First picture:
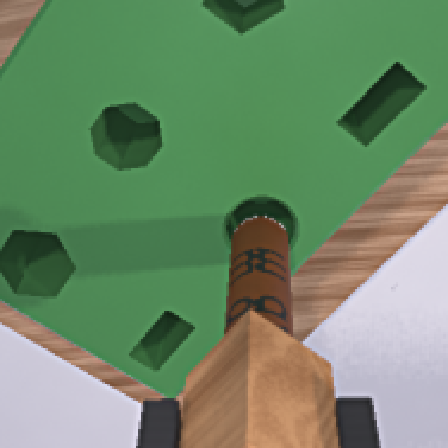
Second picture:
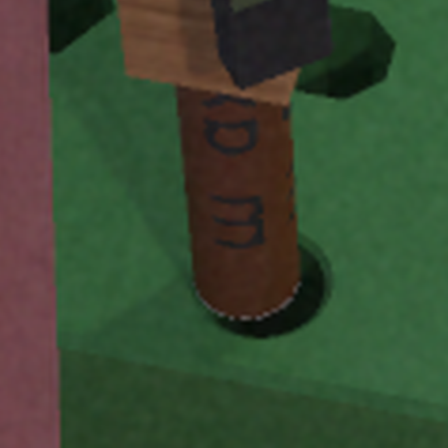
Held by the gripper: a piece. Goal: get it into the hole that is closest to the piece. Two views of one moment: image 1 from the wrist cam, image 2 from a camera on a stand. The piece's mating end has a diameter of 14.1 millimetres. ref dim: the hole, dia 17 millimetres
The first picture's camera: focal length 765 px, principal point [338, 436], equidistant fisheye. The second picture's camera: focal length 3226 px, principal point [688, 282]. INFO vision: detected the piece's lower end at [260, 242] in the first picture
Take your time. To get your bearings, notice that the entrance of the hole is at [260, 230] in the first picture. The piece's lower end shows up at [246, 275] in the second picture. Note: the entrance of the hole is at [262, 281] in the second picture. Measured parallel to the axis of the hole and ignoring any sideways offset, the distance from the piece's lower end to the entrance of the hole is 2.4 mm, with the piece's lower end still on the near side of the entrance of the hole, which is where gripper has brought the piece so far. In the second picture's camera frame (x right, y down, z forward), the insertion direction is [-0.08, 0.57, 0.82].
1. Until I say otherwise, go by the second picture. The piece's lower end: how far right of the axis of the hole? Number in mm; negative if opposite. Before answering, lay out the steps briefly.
Tip at [246, 275], hole at [262, 281]
Gap along the axis ≈ 2.4 mm
Pushed straight in, it lands at [247, 286]
Its miss has a component of 14.9 px left
Scale that way ≈ 7.49 px/mm
Offset = 14.9 / 7.49 = 2.0 mm
Final answer: -2.0

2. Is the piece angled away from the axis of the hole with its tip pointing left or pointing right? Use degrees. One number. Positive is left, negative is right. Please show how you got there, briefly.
Tip at [246, 275]
30 mm back along its center line: [236, 139]
If it were straight, that would be at [238, 141]
The difference has a component of 1.3 px left
At about 7.99 px/mm, that's 1.3 / 7.99 = 0.2 mm
Its tail end leans asin(0.2 / 30) = 0° that way
Final answer: 0

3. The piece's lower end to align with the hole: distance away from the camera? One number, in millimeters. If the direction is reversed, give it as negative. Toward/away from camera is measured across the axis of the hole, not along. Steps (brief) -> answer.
The second picture: tip at [246, 275], hole at [262, 281]
The first picture: tip at [260, 242], hole at [260, 230]
Let g be the gap along the axis, d the offset away from the second picture's camera, and s the offset to the right in the second picture
s ≈ -2.0 mm
In the second picture it looks 0.9 mm out along the axis: 0.57 g + 0.82 d = 0.9
In the first picture it looks 2.9 mm out along the axis: 0.45 g - 0.34 d - 0.83 s = 2.9
Solving: g = 2.4 mm, d = -0.5 mm
Final answer: 0.5
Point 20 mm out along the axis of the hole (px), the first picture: [261, 269]
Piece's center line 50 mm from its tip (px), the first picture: [258, 362]
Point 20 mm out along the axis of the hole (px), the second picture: [257, 194]
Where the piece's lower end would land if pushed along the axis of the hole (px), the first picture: [260, 237]

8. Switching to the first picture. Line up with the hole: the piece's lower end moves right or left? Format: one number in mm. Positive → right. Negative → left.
0.2
